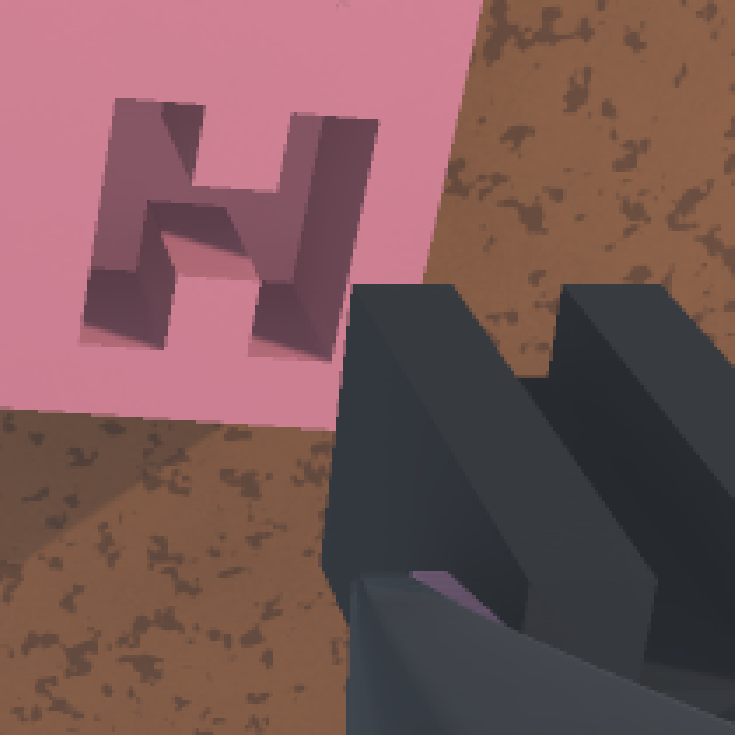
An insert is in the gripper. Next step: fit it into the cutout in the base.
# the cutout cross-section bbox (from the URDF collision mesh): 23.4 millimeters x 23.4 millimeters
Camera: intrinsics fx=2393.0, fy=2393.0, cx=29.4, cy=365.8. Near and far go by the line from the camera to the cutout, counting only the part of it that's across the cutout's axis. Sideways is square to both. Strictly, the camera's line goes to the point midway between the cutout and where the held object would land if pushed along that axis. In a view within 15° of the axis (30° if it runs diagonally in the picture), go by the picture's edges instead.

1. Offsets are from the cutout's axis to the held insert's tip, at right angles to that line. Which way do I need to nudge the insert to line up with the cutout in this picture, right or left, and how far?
Left, 11.1 mm

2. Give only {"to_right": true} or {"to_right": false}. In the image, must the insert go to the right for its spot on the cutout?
{"to_right": false}

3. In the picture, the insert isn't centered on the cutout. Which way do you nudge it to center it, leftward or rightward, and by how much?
Leftward, 11.1 mm

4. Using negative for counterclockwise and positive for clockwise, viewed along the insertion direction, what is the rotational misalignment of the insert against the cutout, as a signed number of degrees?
-4°

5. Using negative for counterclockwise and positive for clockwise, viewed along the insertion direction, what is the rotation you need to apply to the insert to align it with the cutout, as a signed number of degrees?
+4°
